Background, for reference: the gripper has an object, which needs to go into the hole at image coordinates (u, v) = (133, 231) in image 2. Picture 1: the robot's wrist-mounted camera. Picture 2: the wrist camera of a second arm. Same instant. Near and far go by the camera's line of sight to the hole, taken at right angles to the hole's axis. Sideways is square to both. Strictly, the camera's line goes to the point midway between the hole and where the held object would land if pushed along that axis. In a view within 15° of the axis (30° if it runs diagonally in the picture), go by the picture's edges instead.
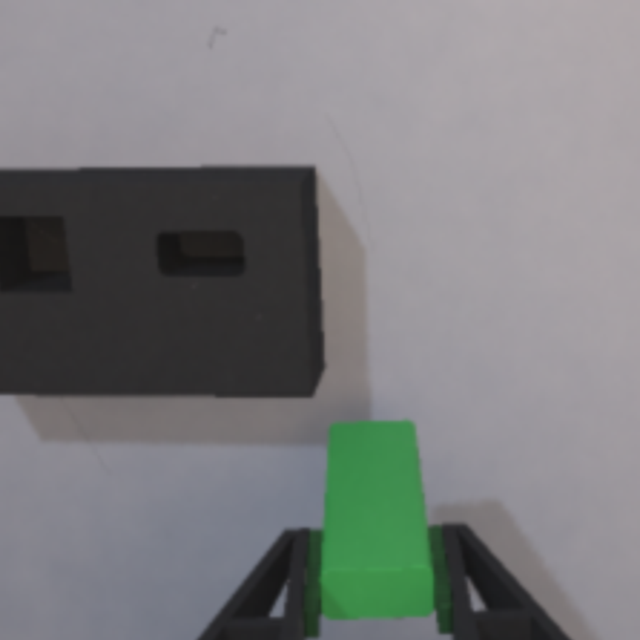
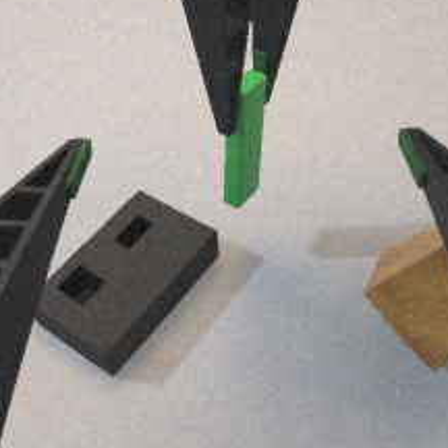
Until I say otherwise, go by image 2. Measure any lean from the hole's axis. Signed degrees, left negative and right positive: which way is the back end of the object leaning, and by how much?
+4°
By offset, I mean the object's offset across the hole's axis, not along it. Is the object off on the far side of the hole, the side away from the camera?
Yes
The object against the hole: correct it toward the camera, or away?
toward the camera
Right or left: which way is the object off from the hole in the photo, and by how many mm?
Right, 44.0 mm
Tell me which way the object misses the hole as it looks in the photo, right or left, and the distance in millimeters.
Right, 44.0 millimeters
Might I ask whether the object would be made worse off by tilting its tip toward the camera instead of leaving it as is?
Yes
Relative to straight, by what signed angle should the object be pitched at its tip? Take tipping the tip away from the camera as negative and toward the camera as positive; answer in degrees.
-5°
